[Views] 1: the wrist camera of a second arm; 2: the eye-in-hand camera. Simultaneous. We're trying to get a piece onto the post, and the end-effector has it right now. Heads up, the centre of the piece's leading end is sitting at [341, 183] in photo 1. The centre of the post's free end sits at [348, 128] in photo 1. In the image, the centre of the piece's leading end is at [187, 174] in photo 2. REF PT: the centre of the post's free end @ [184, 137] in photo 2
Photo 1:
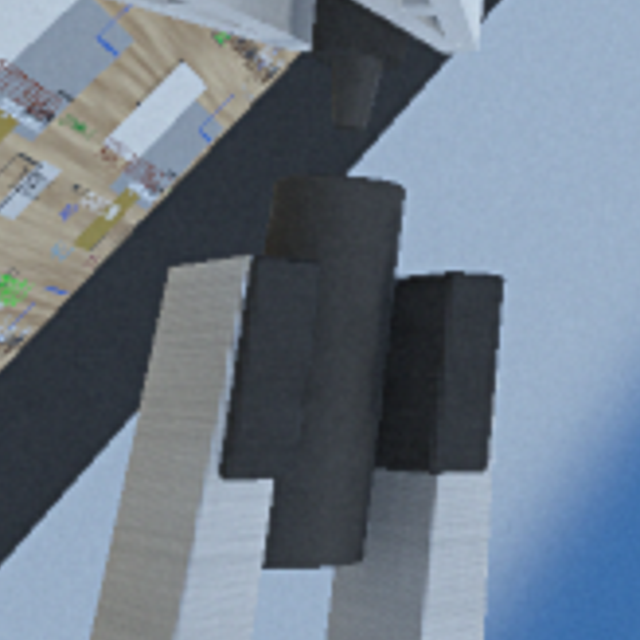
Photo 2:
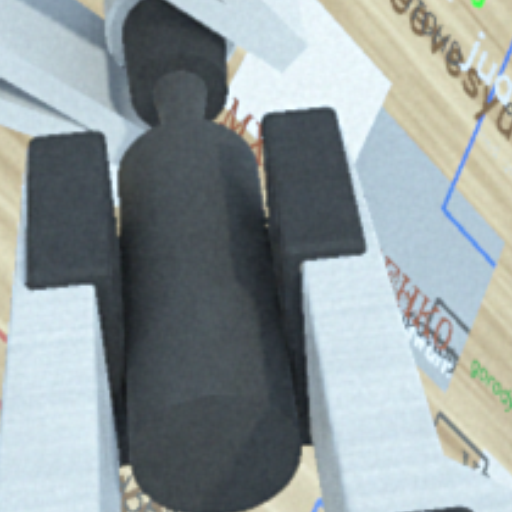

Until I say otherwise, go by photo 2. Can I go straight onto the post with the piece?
Yes. It's lined up and straight, so guide it straight on.
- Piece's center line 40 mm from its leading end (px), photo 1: [291, 560]
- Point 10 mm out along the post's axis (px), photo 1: [337, 213]
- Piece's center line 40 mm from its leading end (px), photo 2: [216, 456]
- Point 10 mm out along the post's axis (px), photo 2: [189, 194]
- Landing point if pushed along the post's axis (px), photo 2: [184, 138]
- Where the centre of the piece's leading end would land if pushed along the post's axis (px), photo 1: [348, 128]
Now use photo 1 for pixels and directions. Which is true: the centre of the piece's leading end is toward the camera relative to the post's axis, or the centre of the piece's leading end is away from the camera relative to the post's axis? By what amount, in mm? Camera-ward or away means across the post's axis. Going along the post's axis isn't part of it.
0.0 mm
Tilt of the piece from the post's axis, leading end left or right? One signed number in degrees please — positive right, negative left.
0
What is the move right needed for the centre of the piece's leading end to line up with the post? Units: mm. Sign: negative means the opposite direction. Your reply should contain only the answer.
0.0
